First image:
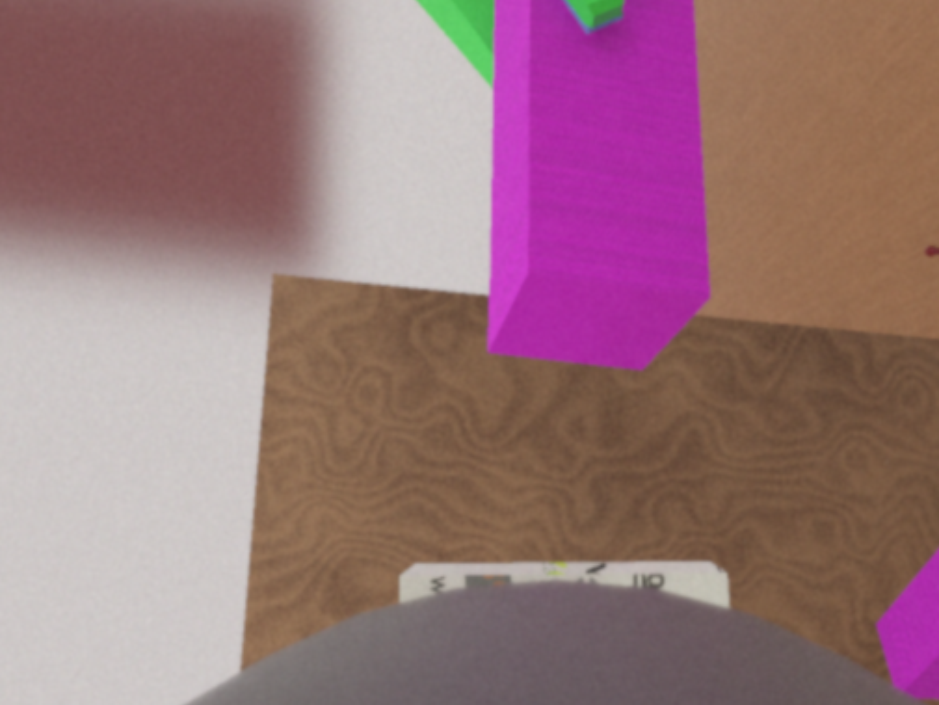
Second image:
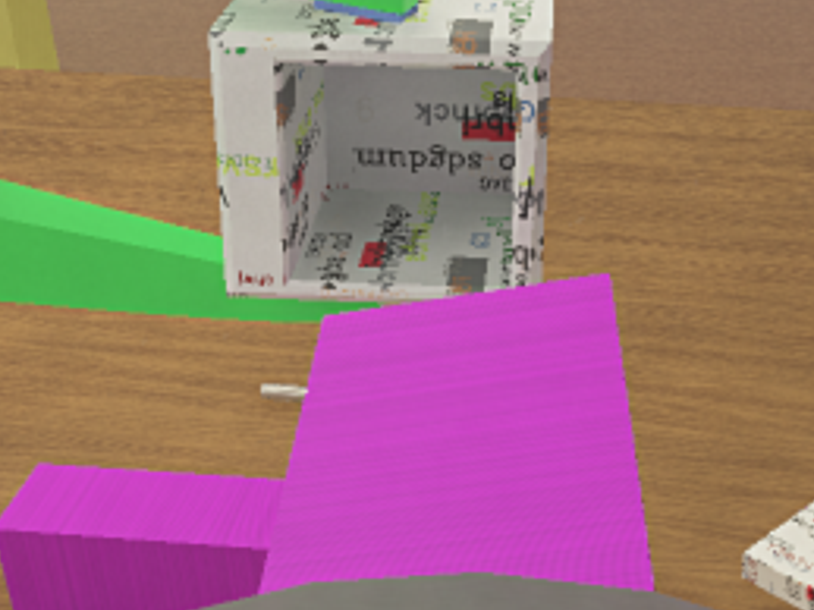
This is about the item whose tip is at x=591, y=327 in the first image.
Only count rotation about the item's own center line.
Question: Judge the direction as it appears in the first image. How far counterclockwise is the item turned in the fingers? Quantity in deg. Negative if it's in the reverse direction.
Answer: -11
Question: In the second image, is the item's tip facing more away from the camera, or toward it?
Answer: away
